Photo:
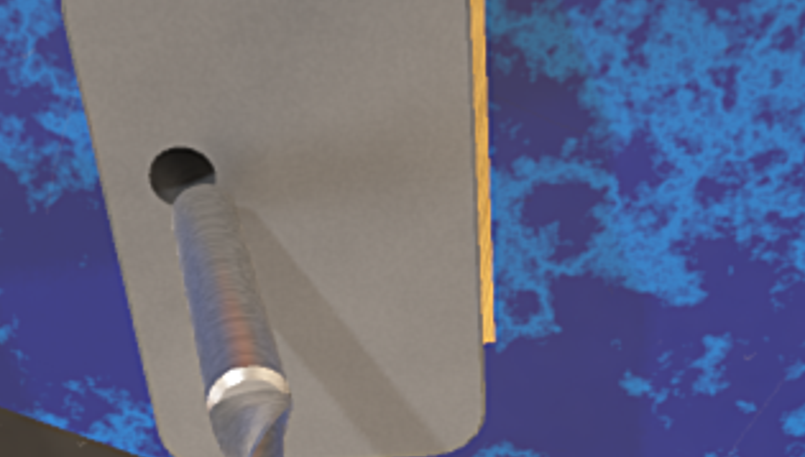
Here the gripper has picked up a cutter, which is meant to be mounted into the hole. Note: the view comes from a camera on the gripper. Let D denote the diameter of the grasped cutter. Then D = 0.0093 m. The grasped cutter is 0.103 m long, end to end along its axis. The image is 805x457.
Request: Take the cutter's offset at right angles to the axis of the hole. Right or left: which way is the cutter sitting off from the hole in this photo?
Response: right

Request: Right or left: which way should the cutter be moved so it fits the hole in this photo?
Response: left

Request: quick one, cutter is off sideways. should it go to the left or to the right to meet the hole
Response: to the left

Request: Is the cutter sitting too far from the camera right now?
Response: Yes

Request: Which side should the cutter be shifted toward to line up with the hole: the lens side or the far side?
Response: the lens side

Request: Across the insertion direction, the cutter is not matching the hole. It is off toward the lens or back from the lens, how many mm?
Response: Back from the lens, 1.1 mm.

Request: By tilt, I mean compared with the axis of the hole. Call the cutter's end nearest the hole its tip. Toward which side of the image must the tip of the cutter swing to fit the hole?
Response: Right

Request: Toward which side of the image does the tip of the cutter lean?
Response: Left

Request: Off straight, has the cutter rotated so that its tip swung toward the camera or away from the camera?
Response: Away from the camera

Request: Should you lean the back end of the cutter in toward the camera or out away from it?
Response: away
